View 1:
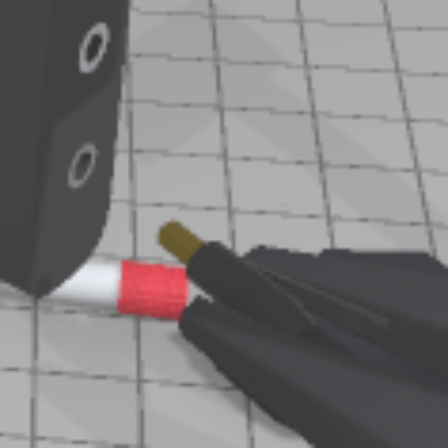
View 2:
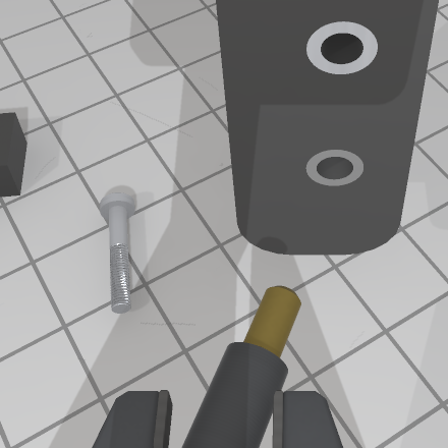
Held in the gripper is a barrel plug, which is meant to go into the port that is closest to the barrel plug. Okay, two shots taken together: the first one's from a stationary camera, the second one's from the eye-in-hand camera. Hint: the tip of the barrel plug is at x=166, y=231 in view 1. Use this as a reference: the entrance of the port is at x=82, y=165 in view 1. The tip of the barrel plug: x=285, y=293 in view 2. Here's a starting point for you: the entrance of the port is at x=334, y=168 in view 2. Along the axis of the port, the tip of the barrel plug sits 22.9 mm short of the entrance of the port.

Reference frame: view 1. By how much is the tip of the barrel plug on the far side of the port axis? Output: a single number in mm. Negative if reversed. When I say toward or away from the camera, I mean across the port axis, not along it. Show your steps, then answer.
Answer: View 1: tip at x=166, y=231, port at x=82, y=165
View 2: tip at x=285, y=293, port at x=334, y=168
Let g be the gap along the axis, d the offset away from view 1's camera, and s the offset downward in view 1
s ≈ 5.1 mm
In view 1 it looks 18.4 mm out along the axis: 0.91 g + 0.41 d = 18.4
In view 2 it looks -7.9 mm across the axis (right is positive): 0.75 d - 0.66 s = -7.9
Solving: g = 22.9 mm, d = -6.0 mm
=> -6.0
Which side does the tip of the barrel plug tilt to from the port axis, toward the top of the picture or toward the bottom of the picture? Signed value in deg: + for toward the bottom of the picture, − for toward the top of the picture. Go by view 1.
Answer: -12
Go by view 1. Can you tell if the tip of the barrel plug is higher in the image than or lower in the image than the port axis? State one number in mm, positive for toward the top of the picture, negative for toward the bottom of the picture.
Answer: -5.1
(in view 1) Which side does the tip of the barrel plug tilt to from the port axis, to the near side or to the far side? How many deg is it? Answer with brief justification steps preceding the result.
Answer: If it were straight, the barrel plug would be seen about 68° from end-on
It's seen about 53° from end-on
Its back end leans 68 - 53 = 15° to the near side, so its tip points to the far side
=> 15° to the far side
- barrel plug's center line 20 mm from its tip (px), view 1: x=239, y=288
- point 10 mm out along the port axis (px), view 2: x=336, y=218
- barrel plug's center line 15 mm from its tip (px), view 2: x=246, y=387
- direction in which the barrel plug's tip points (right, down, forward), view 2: [0.34, -0.71, 0.62]
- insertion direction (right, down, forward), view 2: [0.00, -0.76, 0.65]
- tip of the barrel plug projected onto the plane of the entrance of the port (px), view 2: x=286, y=169
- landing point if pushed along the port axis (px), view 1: x=59, y=185
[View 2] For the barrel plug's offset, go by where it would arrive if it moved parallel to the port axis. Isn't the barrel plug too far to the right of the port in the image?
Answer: No
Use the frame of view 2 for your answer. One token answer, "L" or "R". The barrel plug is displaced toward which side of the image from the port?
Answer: L
